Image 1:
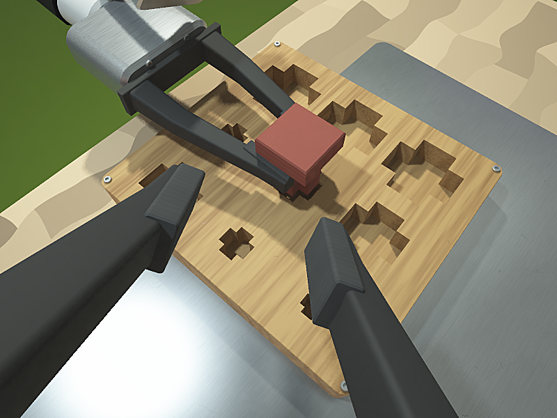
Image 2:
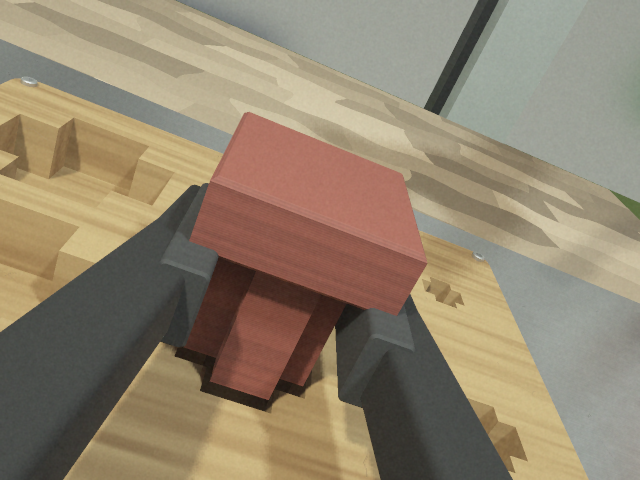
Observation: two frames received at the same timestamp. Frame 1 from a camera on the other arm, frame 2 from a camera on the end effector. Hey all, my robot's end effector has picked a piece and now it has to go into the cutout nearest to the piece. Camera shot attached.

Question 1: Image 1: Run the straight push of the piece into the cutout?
Yes. It's lined up and straight, so slide it straight in.
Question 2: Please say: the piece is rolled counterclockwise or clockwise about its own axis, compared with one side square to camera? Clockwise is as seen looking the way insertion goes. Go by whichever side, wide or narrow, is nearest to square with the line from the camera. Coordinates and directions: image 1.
Clockwise
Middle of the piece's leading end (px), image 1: (297, 178)
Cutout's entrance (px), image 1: (297, 180)
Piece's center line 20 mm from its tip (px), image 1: (298, 161)
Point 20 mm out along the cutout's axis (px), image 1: (299, 163)
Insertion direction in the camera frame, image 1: [0.00, 0.48, 0.88]
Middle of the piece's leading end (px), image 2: (248, 348)
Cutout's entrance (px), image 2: (247, 352)
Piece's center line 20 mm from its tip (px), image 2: (279, 279)
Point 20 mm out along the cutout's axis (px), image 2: (277, 284)
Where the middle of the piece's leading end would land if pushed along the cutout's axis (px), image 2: (245, 353)
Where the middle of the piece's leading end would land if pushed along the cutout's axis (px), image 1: (297, 179)
